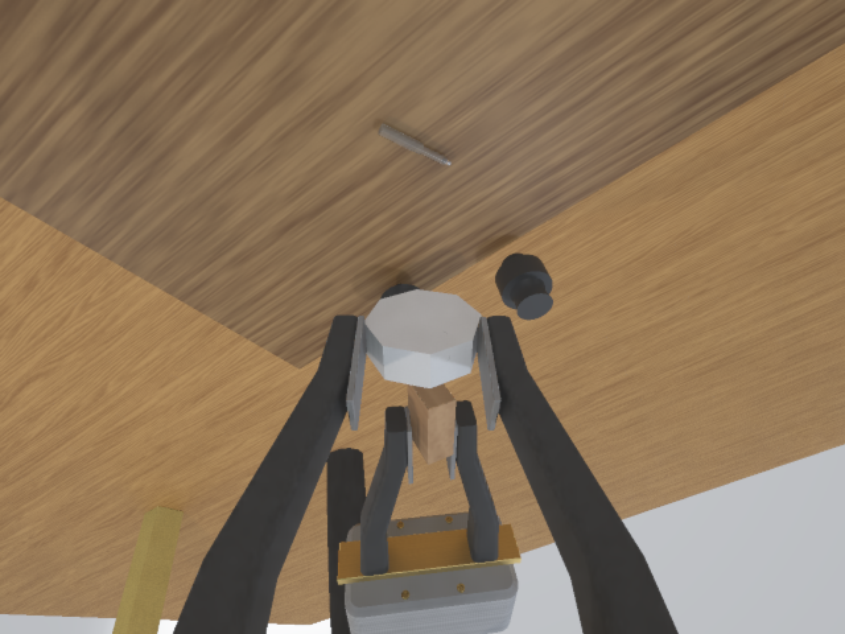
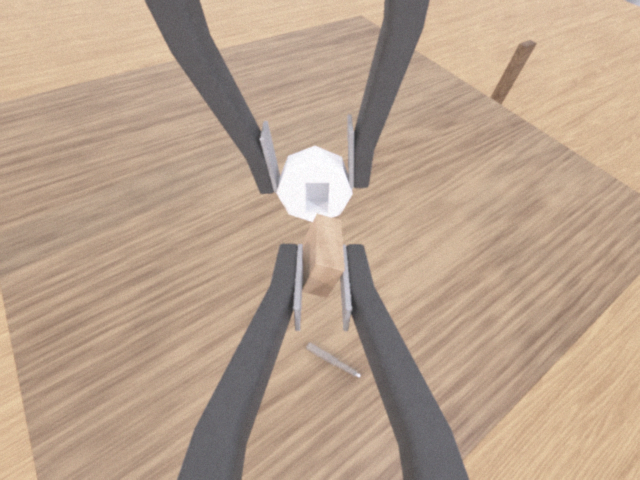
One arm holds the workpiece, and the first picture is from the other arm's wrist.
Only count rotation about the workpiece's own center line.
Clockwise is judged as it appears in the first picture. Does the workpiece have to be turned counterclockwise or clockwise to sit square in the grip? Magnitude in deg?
clockwise, 19.7°

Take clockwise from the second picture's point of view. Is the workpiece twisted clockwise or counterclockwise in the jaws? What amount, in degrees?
clockwise, 19.7°

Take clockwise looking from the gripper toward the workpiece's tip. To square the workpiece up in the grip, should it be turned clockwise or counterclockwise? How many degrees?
counterclockwise, 19.7°
